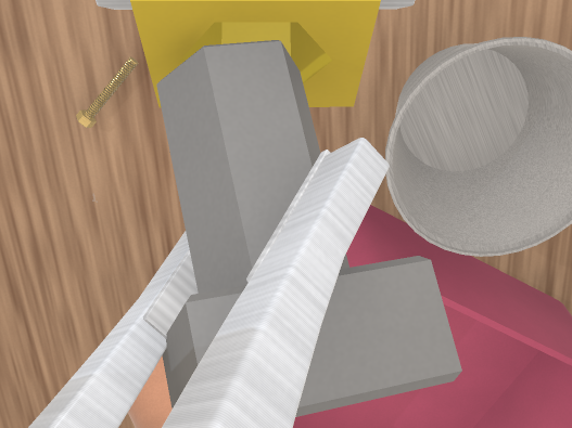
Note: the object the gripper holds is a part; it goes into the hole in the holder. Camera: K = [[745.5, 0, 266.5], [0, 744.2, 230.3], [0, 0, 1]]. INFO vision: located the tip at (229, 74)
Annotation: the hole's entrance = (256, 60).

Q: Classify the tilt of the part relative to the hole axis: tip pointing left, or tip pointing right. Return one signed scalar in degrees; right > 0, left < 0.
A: -12
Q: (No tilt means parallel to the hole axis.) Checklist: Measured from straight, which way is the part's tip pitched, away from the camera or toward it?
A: The tip is pitched 3° toward the camera.
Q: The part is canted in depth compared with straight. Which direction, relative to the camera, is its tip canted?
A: Toward the camera
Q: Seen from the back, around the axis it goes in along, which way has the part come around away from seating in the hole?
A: Clockwise
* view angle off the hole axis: 59°
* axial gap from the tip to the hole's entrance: 2.4 mm
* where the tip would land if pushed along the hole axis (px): (229, 60)
